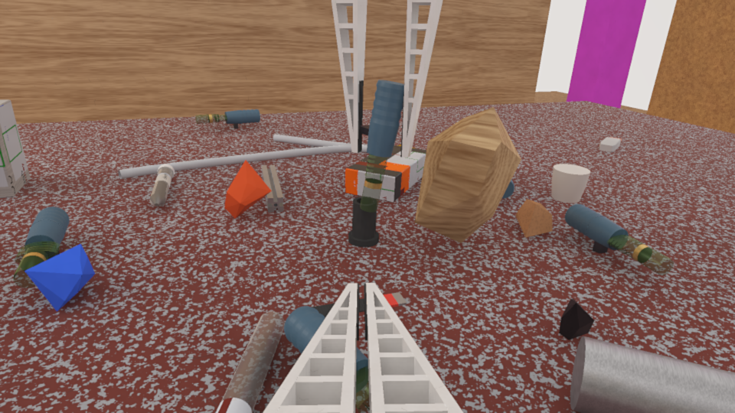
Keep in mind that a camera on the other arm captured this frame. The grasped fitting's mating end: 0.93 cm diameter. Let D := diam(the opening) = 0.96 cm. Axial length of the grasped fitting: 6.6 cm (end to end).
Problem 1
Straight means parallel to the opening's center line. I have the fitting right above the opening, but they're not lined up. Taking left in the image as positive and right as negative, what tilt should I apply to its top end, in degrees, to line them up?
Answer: 8°
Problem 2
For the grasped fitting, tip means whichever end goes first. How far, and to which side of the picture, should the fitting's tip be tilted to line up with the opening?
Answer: 8° to the right
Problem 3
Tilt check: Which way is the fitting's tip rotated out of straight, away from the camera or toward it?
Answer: The tip is rotated 3° toward the camera.
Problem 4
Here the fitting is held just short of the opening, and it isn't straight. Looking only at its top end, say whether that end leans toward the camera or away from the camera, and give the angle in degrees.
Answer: Away from the camera, 3°
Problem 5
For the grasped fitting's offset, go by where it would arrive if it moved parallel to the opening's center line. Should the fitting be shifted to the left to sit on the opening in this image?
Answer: Yes
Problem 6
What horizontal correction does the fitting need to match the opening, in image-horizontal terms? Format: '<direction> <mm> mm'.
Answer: left 2.0 mm
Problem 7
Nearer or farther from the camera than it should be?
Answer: nearer
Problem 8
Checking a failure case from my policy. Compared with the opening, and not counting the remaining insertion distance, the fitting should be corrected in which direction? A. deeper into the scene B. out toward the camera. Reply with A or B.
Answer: A
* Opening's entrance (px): (365, 200)
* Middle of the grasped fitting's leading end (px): (368, 209)
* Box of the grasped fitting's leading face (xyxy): [360, 205, 376, 212]
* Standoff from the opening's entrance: 0.8 mm
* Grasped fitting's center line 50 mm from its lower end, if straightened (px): (372, 115)
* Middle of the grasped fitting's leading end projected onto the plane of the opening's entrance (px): (368, 210)
